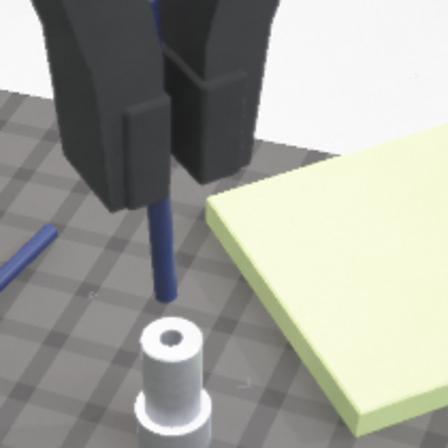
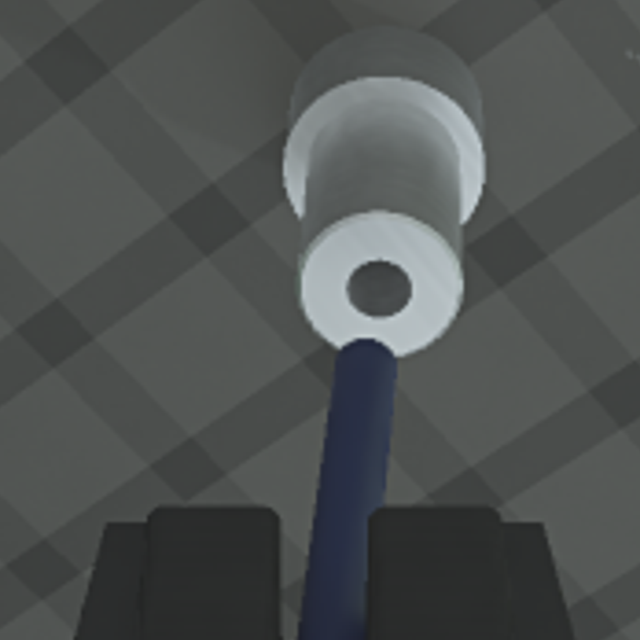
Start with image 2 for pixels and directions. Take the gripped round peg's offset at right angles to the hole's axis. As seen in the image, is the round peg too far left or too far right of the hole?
Too far left

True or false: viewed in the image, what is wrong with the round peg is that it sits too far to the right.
False

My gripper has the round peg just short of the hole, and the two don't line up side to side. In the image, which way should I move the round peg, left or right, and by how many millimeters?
Right, 1 mm

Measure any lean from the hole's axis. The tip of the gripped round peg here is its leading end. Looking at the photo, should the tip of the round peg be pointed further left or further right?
It should be pointed further left.

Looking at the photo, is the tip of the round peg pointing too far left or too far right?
It's pointing too far right.

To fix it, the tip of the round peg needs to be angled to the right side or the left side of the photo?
It needs to be angled to the left side.
